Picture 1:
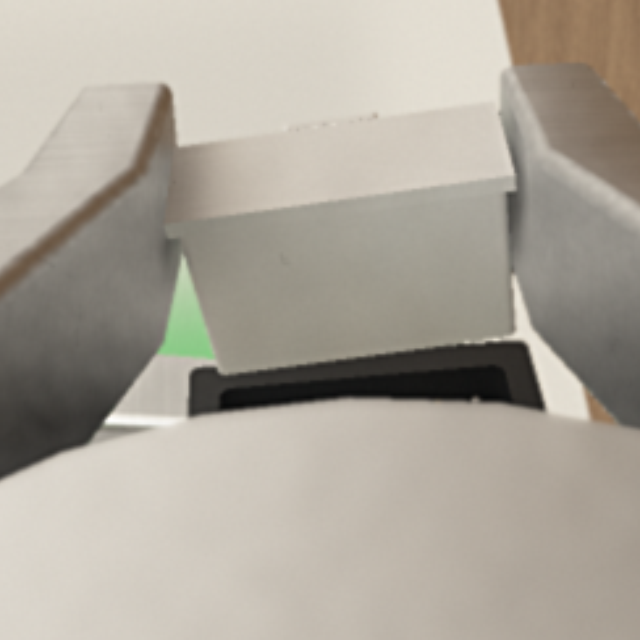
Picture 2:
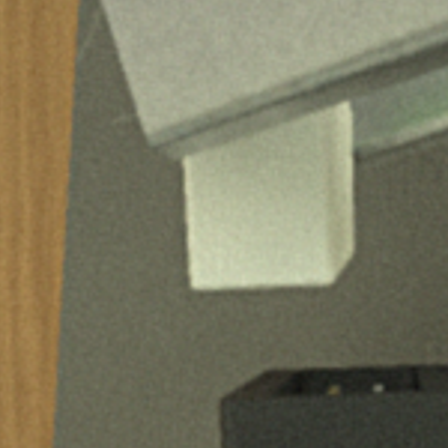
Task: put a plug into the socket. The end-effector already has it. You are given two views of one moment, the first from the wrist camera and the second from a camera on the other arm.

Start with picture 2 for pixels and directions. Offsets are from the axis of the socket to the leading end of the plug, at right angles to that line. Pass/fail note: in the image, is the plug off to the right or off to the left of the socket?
Off to the left

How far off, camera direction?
0.7 mm too far from the camera.

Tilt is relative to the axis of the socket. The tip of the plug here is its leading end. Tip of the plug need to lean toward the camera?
Yes

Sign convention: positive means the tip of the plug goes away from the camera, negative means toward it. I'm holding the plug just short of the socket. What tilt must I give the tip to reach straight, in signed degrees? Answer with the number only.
-6
